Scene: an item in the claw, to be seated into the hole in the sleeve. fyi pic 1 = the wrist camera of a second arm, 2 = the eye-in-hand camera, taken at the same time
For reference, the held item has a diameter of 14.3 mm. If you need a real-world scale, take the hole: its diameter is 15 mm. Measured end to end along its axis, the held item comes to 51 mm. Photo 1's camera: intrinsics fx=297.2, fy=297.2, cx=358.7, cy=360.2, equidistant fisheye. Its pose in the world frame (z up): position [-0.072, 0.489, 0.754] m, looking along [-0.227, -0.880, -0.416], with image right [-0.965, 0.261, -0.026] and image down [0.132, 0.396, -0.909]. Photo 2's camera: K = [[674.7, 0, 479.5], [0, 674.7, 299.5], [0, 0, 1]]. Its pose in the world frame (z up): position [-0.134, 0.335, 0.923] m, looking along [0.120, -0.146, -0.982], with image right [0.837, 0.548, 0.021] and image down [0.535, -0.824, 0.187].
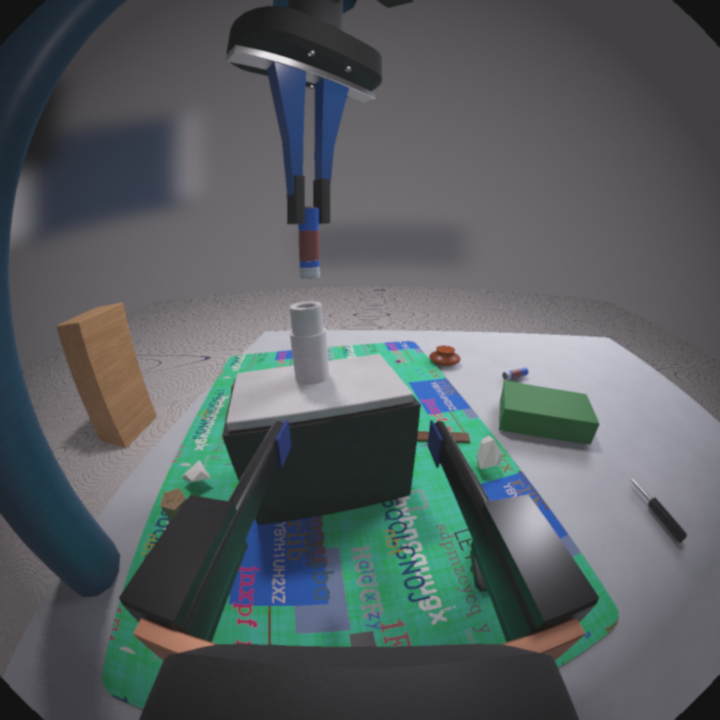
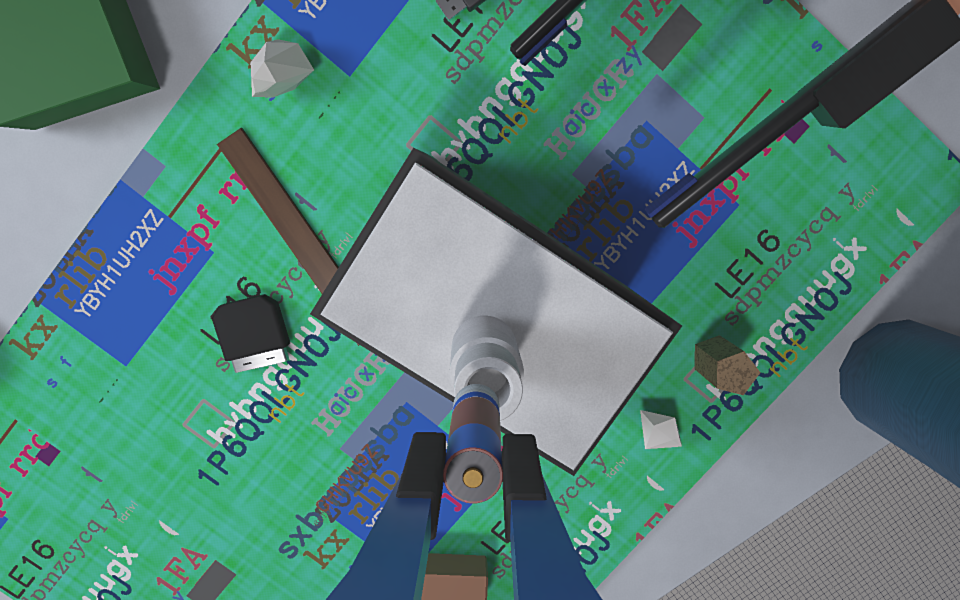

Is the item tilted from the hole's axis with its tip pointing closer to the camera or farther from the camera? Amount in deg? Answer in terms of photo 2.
0°
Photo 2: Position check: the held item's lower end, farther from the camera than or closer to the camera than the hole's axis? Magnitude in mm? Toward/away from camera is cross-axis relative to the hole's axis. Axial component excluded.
closer, 2 mm
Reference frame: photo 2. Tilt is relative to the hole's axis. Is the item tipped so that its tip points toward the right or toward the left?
Its tip points toward the right.
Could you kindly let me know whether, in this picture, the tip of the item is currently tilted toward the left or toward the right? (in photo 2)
The tip is tilted toward the right.
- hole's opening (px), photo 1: (305, 305)
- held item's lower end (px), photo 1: (309, 277)
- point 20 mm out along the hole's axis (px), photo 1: (303, 278)
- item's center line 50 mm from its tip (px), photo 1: (308, 208)
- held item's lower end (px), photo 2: (476, 405)
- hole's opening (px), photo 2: (488, 390)
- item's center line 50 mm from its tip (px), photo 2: (473, 476)
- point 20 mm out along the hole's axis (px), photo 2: (490, 411)
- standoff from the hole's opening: 20 mm
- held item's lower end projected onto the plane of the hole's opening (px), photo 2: (475, 385)
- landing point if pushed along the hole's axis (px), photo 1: (311, 304)
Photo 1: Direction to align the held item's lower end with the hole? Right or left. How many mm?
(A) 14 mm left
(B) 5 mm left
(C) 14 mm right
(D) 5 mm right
B
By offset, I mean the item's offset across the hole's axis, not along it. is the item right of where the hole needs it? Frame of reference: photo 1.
yes
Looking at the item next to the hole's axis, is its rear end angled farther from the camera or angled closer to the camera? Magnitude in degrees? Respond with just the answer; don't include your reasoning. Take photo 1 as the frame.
farther, 1°
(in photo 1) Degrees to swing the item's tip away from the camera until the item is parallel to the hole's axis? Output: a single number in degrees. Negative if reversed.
1
